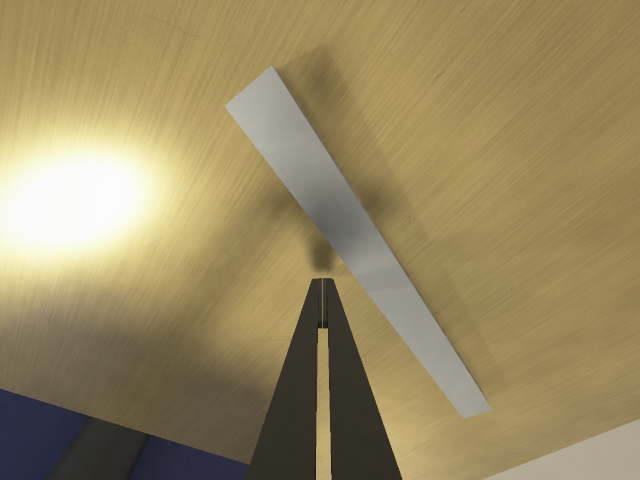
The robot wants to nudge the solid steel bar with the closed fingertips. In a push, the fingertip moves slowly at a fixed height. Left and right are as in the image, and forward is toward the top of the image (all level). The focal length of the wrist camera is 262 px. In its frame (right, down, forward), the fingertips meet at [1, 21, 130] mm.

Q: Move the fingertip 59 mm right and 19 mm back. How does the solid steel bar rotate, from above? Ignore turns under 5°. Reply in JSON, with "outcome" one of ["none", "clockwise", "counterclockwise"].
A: {"outcome": "none"}

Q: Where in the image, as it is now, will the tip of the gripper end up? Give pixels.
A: [433, 309]

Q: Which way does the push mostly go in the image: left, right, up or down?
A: right

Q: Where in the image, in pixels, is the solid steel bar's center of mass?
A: [401, 301]

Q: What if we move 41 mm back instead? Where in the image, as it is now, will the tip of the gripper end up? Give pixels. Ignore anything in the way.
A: [322, 337]
